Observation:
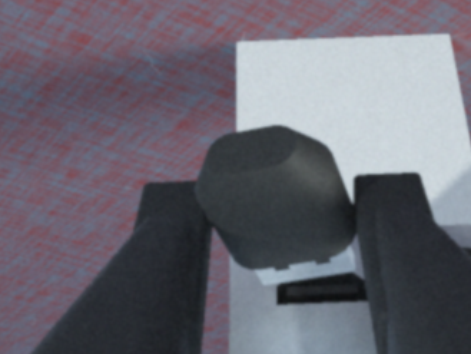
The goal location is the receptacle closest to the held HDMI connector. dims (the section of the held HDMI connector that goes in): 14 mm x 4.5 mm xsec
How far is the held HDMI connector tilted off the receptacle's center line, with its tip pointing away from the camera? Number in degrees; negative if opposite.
-5

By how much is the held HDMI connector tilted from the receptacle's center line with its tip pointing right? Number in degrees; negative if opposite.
+15

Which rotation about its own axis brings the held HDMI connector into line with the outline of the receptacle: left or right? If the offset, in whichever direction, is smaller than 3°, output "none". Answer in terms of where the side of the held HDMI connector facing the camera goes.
none

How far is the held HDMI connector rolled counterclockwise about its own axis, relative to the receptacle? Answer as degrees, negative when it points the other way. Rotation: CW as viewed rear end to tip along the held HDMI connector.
0

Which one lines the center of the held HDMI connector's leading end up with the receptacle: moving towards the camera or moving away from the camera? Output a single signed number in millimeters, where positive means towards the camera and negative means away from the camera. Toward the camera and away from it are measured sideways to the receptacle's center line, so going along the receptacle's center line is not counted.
0

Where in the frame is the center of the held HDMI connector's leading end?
[308, 265]

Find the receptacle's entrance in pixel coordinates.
[322, 287]

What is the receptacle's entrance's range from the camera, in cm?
14.5 cm

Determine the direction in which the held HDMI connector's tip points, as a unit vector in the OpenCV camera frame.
[0.26, 0.68, 0.68]

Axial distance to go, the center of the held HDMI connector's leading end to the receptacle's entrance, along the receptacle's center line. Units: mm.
9 mm

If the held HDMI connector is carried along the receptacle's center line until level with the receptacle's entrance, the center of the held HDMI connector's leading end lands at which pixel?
[308, 288]

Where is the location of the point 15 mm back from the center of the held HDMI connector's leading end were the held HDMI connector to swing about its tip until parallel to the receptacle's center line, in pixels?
[309, 219]
